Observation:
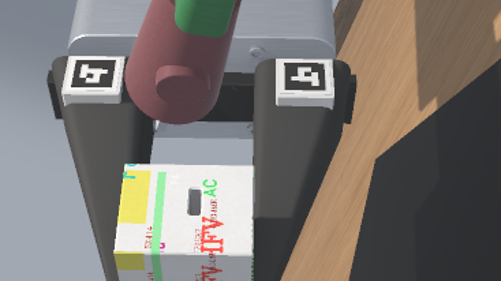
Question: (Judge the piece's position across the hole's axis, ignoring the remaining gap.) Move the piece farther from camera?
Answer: Yes
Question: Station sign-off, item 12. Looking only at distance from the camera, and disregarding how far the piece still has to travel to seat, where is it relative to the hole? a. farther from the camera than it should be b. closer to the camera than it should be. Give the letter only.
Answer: b
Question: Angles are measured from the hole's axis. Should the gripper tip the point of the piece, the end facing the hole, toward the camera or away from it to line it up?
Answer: Toward the camera
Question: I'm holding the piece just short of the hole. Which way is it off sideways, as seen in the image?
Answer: Left.
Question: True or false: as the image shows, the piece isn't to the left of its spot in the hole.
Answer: False
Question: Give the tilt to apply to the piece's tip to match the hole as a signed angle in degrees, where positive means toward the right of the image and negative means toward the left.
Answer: +13°
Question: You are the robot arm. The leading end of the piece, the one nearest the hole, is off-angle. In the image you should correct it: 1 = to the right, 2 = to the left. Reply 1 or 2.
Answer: 1
